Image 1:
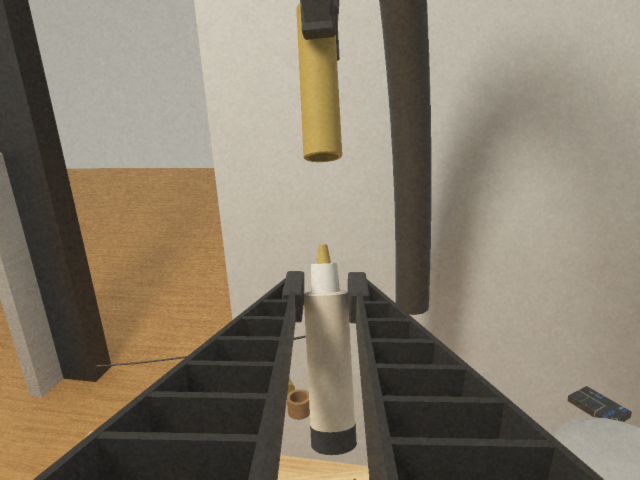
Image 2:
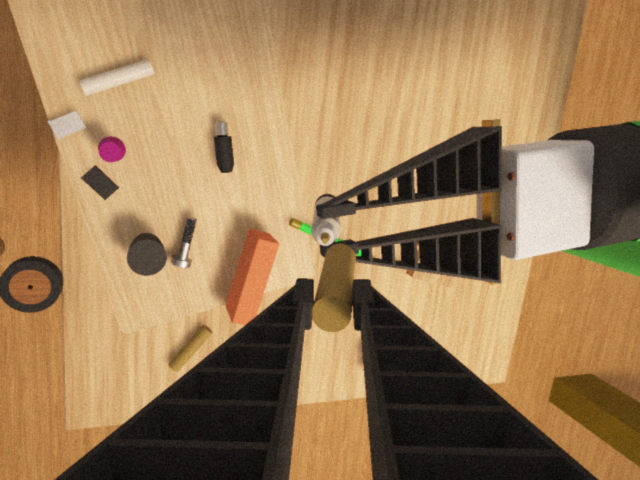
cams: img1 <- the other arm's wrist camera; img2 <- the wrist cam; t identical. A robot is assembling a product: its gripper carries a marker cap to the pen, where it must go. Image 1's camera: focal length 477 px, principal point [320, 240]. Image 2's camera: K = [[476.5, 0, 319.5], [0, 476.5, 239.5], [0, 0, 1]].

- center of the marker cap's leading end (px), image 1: [323, 157]
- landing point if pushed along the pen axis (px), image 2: [339, 236]
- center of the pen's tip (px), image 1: [322, 244]
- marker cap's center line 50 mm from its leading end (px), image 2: [331, 311]
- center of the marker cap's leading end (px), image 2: [340, 257]
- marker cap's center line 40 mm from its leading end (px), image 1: [317, 43]
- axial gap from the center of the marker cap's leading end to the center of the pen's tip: 29.0 mm
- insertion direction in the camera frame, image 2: [0.03, -0.32, 0.95]

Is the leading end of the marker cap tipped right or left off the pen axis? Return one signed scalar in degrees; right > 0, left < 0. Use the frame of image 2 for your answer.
4

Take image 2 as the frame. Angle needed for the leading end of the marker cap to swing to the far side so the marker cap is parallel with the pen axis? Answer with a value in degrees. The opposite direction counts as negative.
0
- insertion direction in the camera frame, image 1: [0.05, 1.00, -0.03]
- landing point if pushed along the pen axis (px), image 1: [327, 244]
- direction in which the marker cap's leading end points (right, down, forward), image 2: [0.10, -0.32, 0.94]
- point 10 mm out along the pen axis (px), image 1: [321, 216]
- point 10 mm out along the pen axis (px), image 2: [324, 248]

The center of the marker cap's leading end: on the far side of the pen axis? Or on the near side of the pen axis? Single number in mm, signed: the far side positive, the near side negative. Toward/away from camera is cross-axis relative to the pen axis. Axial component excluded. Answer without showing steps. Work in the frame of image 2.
-2.4
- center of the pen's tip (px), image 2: [325, 241]
